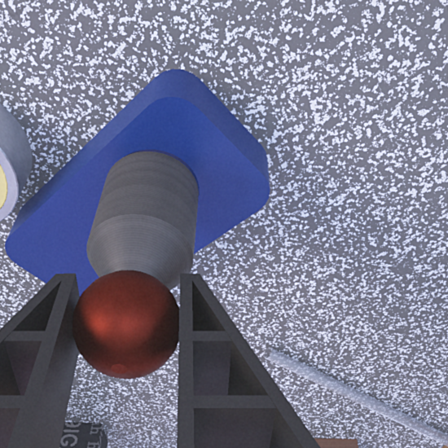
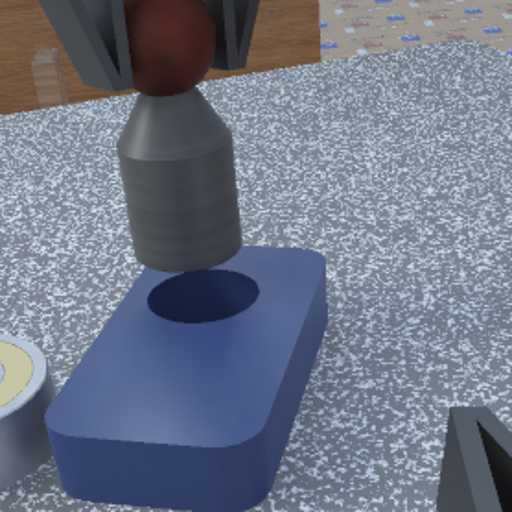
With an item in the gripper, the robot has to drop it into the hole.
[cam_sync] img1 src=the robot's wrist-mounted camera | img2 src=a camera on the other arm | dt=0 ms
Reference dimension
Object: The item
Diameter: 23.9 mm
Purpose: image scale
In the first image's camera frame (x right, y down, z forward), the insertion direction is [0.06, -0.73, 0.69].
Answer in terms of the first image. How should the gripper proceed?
Shift the item 5.8 mm farther from the camera. Then slide it straight in.
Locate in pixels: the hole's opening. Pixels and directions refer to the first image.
(153, 189)
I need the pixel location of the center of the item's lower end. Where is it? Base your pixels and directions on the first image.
(152, 191)
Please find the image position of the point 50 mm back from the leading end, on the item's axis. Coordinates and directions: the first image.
(123, 348)
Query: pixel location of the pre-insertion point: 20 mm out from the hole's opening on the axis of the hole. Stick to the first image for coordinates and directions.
(145, 237)
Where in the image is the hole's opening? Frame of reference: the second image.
(203, 295)
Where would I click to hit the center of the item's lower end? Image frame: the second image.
(188, 248)
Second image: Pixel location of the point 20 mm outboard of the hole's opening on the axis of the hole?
(192, 209)
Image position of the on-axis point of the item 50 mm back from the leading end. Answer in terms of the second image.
(156, 6)
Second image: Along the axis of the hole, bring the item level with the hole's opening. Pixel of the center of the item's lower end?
(193, 284)
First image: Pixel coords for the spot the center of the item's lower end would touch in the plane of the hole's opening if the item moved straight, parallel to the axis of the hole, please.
(155, 171)
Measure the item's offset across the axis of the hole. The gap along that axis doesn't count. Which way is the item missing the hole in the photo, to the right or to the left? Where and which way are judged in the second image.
It's missing it to the left.
